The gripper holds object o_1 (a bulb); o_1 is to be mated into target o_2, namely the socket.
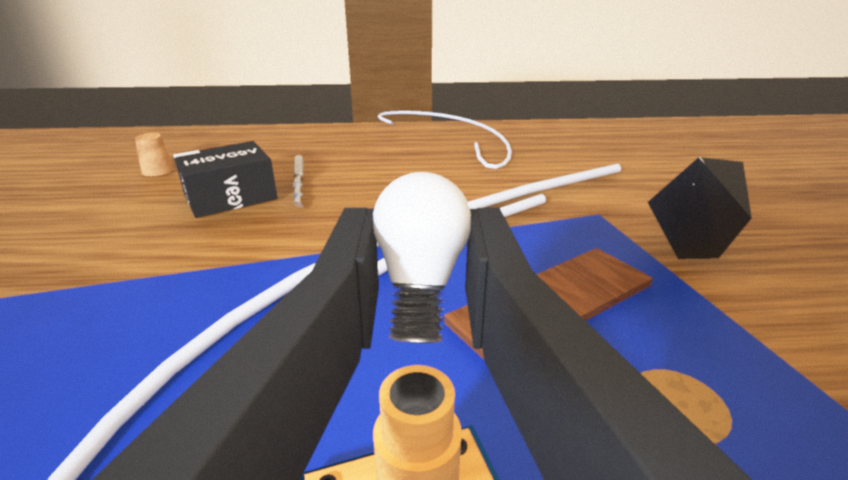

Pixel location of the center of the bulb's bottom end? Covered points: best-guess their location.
[415, 339]

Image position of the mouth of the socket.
[417, 392]

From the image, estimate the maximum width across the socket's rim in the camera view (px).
56

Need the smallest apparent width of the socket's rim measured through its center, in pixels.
43

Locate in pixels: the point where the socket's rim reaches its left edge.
[389, 393]

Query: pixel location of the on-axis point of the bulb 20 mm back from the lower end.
[420, 246]

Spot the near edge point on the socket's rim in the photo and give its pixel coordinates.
[417, 415]

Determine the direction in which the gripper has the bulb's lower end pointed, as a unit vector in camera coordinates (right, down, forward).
[-0.06, 1.00, -0.07]

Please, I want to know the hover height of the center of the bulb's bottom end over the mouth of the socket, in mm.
13

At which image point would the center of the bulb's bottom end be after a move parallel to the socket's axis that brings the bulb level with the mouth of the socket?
[416, 382]

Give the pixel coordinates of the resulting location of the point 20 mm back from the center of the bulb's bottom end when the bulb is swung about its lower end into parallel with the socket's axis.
[414, 261]

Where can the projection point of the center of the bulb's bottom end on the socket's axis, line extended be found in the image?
[416, 348]

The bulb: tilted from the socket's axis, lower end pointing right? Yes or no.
no

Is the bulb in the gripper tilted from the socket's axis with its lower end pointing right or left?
left

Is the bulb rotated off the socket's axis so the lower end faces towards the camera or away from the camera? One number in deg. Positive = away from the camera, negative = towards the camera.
-34

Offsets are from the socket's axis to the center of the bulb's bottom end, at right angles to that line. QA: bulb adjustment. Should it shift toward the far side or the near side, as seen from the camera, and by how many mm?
Near side, 3 mm

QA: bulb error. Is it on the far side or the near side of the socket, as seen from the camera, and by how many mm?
Far side, 3 mm
